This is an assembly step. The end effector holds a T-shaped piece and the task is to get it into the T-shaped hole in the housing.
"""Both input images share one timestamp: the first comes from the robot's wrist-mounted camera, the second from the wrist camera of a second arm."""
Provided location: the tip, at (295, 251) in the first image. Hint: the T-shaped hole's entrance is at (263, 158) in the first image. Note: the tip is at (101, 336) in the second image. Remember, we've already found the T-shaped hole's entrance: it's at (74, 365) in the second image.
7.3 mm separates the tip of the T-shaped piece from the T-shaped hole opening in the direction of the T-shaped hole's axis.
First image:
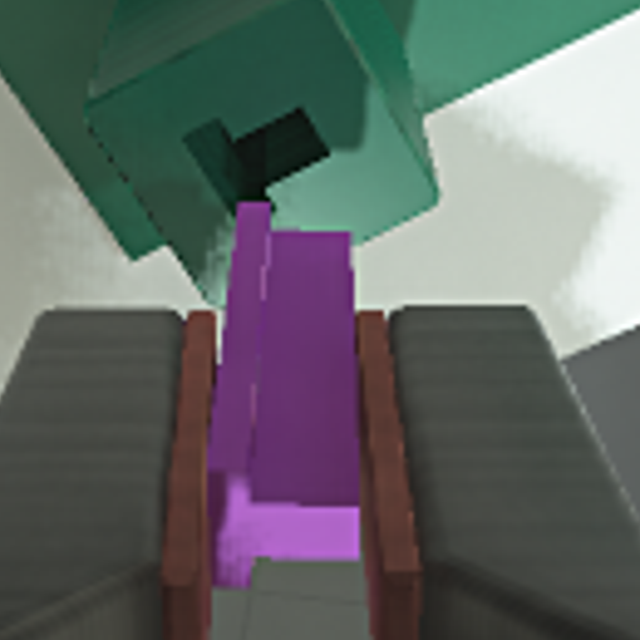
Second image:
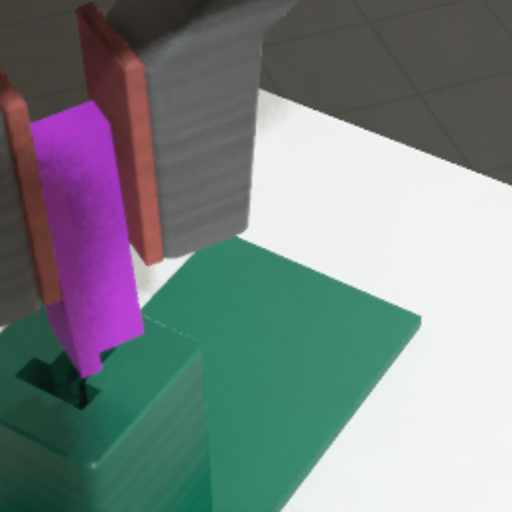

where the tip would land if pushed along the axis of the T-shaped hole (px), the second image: (108, 382)
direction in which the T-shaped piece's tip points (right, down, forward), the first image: [0.06, -0.42, 0.90]
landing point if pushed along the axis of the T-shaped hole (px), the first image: (293, 204)
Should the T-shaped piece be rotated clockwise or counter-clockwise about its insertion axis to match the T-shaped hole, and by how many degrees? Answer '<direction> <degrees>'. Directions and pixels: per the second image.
counter-clockwise 28.7
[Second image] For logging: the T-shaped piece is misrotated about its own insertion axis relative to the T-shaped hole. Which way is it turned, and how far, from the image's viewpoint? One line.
clockwise 28.7 degrees
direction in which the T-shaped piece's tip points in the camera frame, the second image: [0.03, 0.60, 0.80]
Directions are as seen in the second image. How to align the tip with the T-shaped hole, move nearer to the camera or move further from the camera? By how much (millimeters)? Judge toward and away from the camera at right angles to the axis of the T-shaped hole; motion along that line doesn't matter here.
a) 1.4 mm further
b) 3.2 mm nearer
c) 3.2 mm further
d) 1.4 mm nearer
c
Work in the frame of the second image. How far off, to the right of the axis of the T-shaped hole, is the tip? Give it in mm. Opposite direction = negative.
+3.4
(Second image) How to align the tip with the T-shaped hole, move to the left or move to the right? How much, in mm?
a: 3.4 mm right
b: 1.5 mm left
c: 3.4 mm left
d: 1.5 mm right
c
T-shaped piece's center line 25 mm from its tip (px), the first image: (285, 487)
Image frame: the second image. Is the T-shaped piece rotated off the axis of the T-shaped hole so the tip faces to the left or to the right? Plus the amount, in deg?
right, 1.8°
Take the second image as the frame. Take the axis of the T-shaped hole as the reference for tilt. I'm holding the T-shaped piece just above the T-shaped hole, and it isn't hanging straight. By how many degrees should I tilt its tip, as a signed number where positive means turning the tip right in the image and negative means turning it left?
-1.8°
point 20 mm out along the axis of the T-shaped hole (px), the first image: (261, 298)
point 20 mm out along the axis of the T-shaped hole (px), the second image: (49, 232)
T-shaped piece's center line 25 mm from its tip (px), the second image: (64, 157)
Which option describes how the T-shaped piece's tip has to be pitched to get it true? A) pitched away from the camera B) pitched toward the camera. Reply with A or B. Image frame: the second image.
B
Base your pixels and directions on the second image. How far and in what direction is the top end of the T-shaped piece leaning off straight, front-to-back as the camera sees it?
2.0° toward the camera
